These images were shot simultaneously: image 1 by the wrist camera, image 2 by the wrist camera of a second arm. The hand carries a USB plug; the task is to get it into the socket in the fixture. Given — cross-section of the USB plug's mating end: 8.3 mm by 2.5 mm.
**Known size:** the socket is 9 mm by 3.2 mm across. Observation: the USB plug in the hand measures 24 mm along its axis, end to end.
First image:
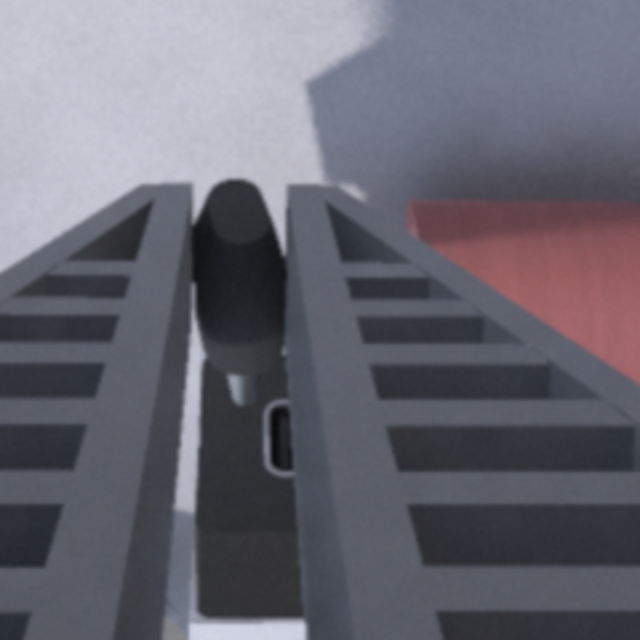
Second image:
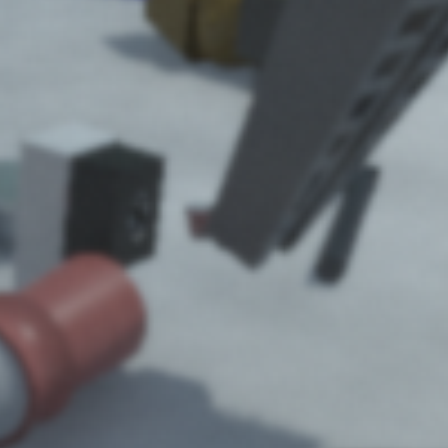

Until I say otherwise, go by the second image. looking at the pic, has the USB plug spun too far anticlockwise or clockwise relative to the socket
anticlockwise

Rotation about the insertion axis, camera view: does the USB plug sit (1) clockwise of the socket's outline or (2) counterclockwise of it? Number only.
2

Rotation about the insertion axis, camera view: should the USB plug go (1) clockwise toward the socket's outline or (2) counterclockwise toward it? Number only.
1

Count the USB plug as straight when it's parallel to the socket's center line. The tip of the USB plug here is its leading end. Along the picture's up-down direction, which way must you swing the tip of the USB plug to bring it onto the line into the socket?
Upward

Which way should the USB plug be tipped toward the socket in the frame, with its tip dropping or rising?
rising

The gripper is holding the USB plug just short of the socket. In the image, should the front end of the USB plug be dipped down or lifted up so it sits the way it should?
up

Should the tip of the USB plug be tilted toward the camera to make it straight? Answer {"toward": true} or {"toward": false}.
{"toward": true}

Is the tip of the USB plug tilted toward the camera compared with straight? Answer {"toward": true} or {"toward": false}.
{"toward": false}

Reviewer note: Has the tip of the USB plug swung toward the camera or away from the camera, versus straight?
The tip has swung 5° away from the camera.

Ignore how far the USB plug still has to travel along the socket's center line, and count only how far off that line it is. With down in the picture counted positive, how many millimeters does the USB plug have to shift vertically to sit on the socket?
2.0 mm

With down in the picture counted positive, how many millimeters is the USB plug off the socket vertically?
-2.0 mm

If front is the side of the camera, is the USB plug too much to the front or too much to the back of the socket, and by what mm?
Too much to the back, 4.0 mm.

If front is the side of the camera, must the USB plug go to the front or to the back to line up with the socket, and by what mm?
To the front, 4.0 mm.

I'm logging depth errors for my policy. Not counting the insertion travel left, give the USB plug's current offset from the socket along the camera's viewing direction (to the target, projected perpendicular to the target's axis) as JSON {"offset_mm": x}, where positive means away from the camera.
{"offset_mm": 4.0}

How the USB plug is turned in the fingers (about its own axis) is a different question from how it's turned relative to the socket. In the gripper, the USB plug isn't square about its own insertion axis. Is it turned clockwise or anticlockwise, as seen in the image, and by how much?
anticlockwise, 14°

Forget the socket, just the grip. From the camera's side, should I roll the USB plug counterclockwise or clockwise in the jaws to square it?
clockwise
